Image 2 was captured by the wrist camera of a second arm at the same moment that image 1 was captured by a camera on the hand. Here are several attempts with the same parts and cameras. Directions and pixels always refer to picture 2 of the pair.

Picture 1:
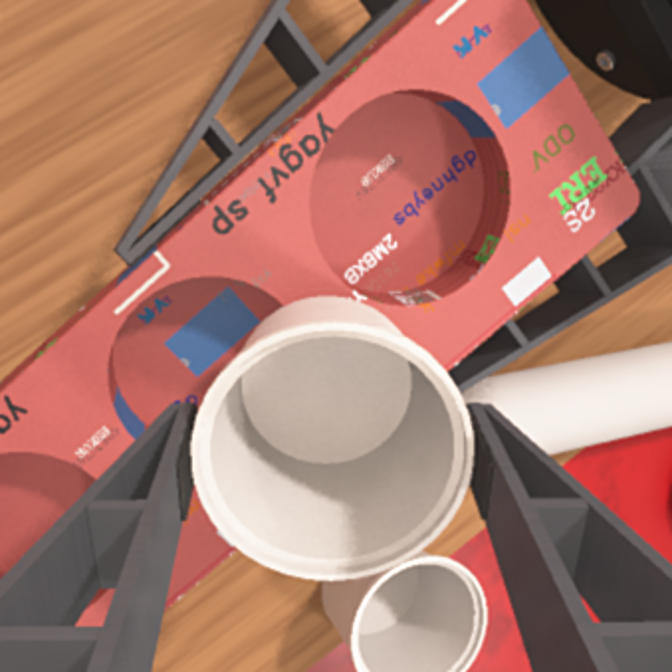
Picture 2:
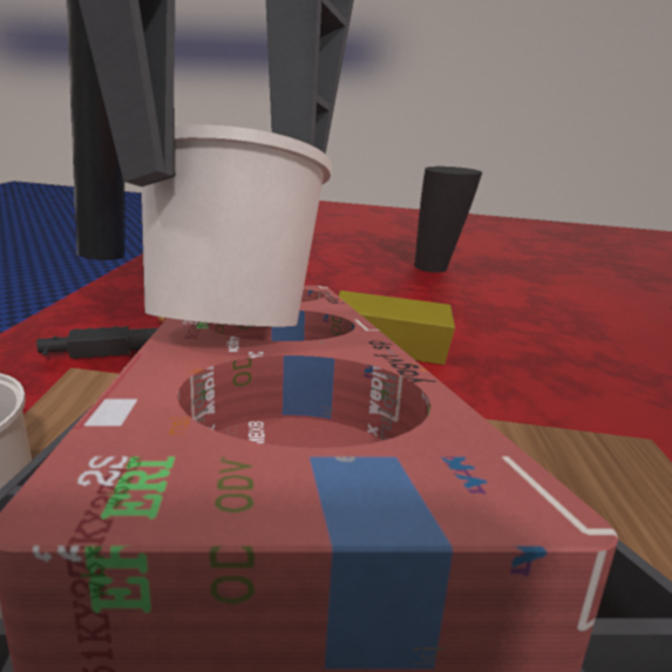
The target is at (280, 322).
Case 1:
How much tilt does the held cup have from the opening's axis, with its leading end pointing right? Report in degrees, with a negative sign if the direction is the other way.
-5
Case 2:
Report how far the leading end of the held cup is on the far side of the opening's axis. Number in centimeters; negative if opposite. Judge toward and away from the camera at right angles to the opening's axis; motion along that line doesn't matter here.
-1.5
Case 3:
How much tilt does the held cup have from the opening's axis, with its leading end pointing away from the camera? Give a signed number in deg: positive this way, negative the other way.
-8

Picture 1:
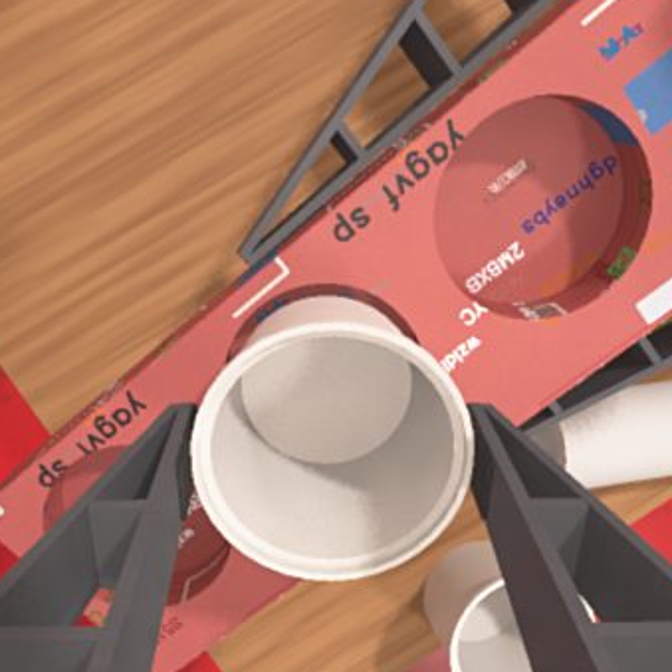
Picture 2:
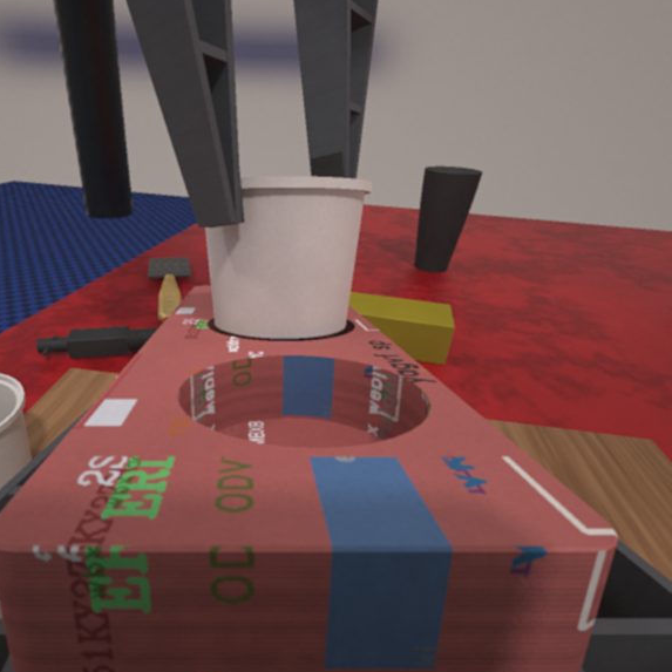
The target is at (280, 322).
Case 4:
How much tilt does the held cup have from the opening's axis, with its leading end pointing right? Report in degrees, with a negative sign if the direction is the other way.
0
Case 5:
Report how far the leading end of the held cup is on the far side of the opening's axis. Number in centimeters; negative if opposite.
0.0
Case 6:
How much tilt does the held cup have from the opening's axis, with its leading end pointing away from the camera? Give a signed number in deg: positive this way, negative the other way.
0

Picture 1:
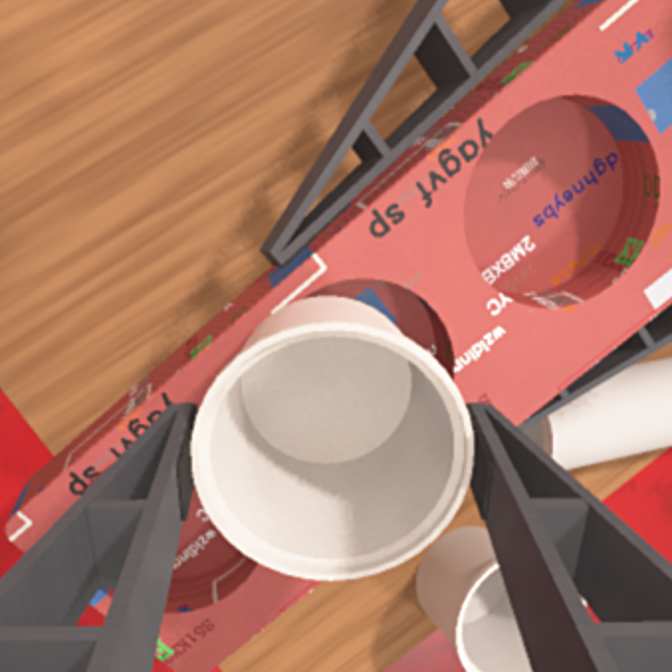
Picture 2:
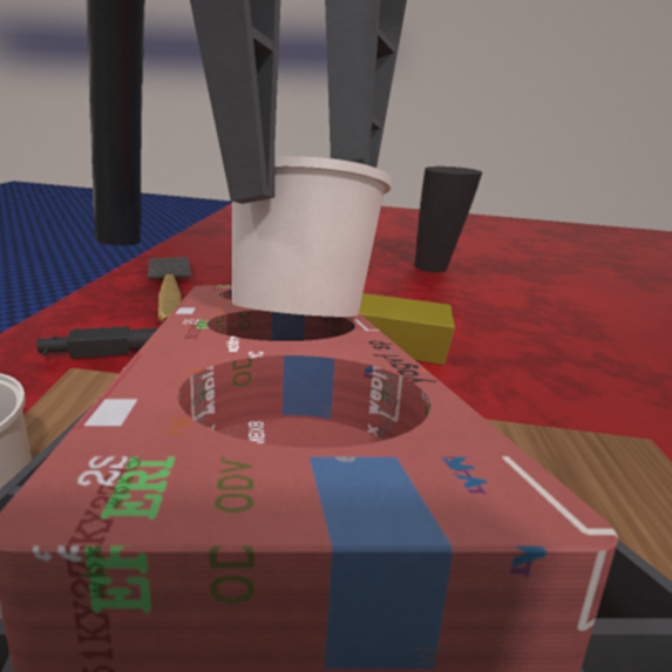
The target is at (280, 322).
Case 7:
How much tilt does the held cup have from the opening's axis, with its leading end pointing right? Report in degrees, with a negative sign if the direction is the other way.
-4
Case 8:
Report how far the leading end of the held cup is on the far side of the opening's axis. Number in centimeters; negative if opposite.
0.6
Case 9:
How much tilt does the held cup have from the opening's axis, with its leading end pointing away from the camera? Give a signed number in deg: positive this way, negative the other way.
-6

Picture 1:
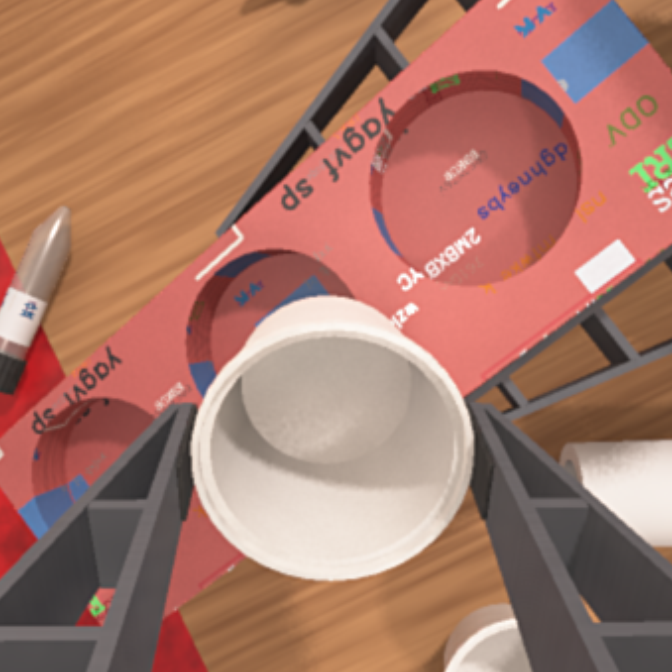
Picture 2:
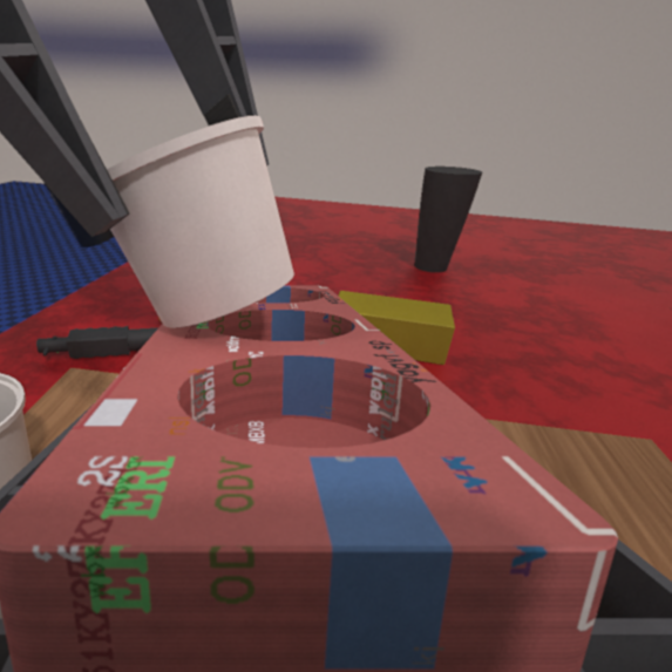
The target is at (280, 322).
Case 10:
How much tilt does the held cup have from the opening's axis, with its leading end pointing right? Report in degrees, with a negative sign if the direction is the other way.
20
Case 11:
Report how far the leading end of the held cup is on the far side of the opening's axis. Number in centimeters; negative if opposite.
-0.6
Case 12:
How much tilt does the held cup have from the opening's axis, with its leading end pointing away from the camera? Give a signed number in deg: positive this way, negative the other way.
4

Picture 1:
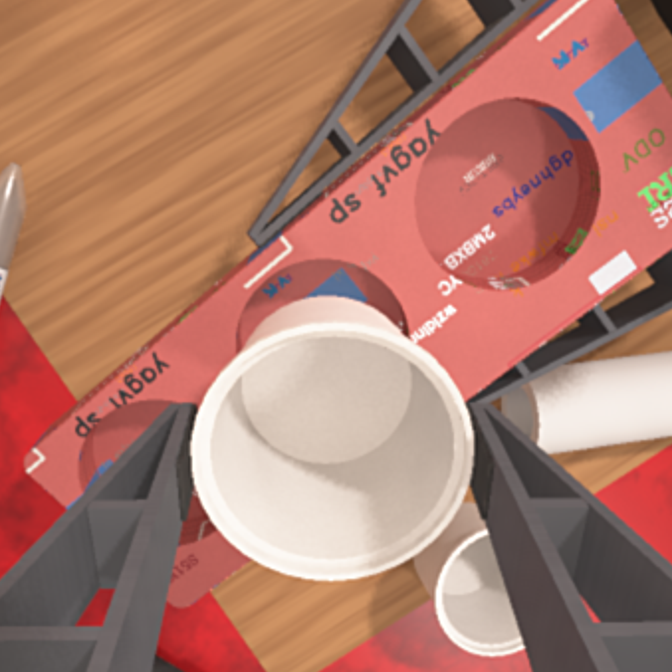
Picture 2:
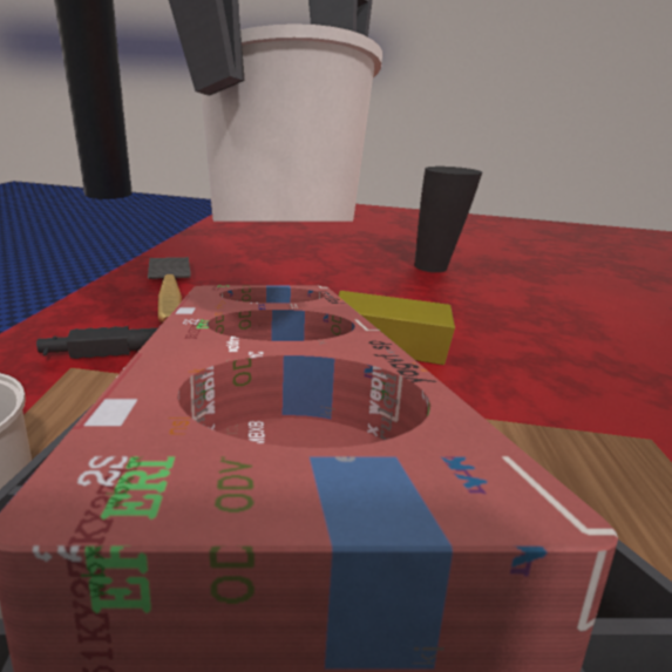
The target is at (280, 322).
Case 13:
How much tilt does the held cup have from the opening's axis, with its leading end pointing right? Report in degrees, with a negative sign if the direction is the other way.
0
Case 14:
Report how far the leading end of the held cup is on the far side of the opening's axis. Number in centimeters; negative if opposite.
0.0
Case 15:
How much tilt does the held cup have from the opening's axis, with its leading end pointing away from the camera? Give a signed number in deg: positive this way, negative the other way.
0

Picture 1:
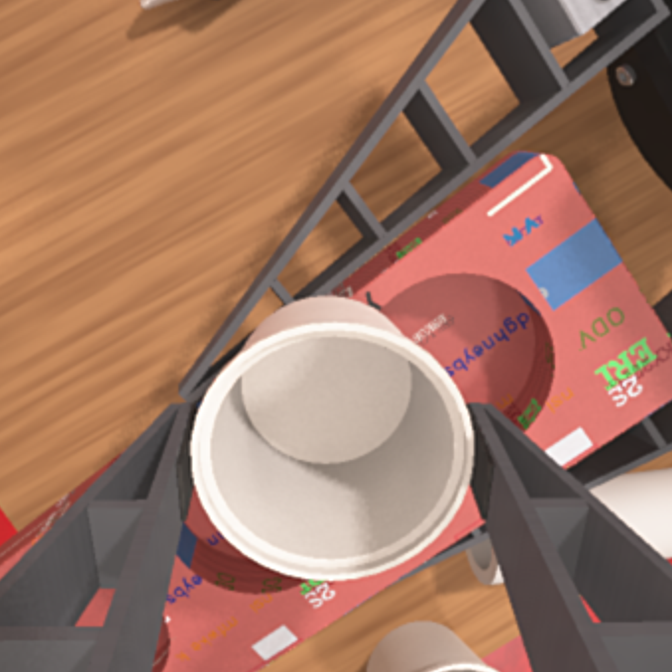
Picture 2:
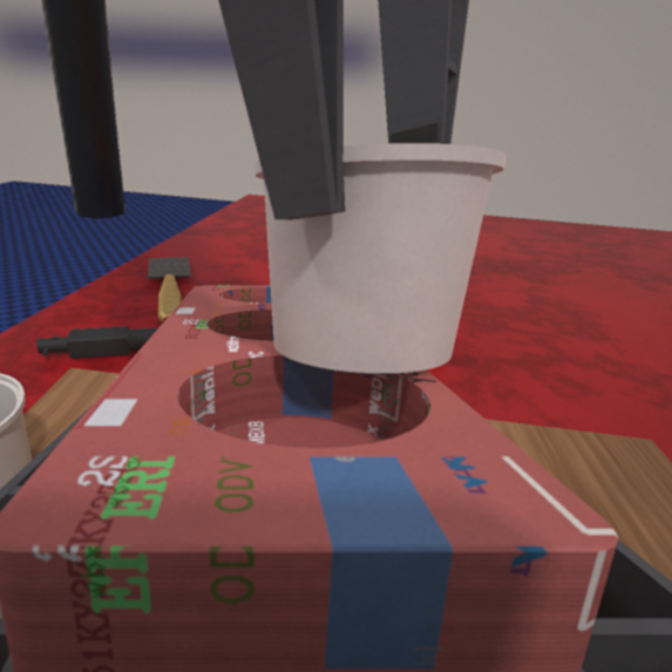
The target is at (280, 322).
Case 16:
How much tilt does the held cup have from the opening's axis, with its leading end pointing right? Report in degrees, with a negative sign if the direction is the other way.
0
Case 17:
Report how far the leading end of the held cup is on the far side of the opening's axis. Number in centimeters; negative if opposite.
-2.6
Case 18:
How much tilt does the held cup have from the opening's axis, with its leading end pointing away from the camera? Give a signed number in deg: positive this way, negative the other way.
0
